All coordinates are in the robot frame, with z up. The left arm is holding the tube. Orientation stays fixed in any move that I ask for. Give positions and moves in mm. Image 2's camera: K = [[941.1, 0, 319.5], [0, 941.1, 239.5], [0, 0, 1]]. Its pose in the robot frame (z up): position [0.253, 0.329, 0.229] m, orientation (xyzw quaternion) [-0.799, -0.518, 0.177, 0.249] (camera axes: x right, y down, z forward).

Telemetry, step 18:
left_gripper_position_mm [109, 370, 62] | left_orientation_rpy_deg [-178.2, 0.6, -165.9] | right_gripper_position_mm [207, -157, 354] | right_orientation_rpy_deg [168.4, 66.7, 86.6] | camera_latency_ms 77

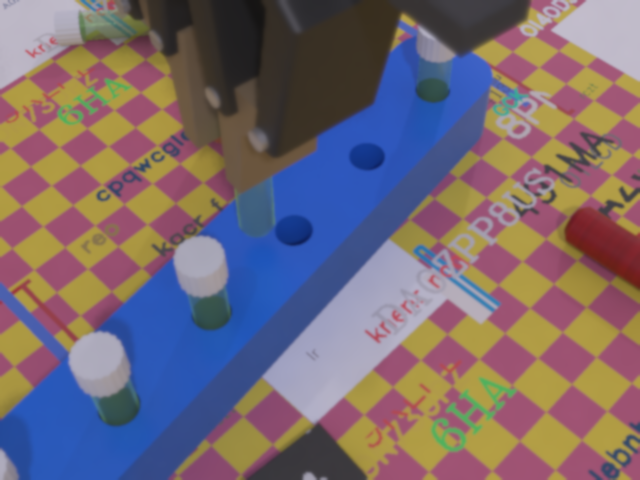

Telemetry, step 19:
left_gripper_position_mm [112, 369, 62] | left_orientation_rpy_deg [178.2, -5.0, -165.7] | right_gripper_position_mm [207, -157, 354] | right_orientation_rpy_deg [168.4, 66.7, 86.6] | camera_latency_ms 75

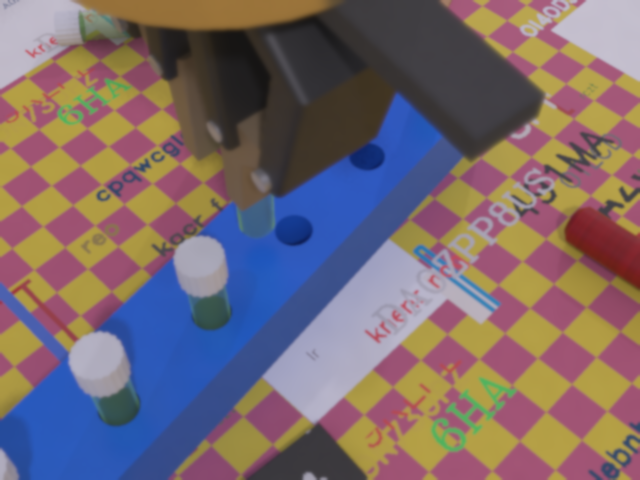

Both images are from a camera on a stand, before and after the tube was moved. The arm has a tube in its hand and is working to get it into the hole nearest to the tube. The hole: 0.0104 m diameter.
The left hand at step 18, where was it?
[109, 370, 62]

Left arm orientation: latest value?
[178.2, -5.0, -165.7]

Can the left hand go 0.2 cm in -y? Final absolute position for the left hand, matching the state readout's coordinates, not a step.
[112, 367, 62]
